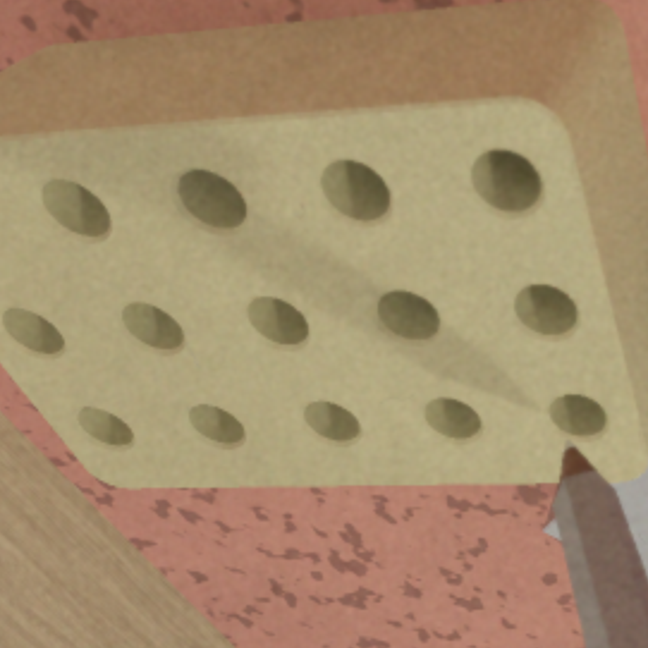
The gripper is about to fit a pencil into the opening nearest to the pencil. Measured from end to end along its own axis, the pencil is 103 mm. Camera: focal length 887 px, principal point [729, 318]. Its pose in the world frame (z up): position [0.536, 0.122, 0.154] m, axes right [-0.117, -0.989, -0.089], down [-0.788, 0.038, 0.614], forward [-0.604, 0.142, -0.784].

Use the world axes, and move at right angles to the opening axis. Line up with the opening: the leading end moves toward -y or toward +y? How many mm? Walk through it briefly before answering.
Move to the right ≈ 0.2 mm, along [-0.43, -0.90, 0.00]
Move further from the camera ≈ -0.1 mm, along [-0.90, 0.43, 0.00]
y: 0.2 × -0.9 + -0.1 × 0.43 = -0.2 mm
=> -y, 0.2 mm
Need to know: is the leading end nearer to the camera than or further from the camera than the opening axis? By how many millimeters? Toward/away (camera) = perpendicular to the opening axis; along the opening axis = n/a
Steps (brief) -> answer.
Leading end at [567, 442], opening at [576, 418]
Gap along the axis ≈ 5.8 mm
Pushed straight in, it lands at [575, 418]
Its miss has a component of 0.4 px further from the camera
Scale that way ≈ 3.88 px/mm
Offset = 0.4 / 3.88 = 0.1 mm
=> further, 0.1 mm
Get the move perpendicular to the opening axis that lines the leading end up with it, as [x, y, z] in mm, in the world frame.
[0.0, -0.3, 0.0]
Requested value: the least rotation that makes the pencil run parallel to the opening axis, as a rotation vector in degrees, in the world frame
[-25, -15, 0]
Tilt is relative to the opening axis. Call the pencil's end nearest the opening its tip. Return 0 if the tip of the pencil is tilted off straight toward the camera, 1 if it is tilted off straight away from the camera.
1
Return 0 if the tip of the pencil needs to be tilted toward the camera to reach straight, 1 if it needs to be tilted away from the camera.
0
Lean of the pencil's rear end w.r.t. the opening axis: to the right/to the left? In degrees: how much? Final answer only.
right, 15°
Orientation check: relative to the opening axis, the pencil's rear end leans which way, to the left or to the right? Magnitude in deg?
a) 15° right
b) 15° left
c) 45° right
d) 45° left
a
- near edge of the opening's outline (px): [583, 399]
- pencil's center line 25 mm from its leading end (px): [590, 518]
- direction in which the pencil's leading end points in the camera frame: [-0.30, -0.33, 0.90]
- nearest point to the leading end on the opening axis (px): [569, 442]
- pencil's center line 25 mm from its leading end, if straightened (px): [529, 561]
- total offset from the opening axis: 0.3 mm
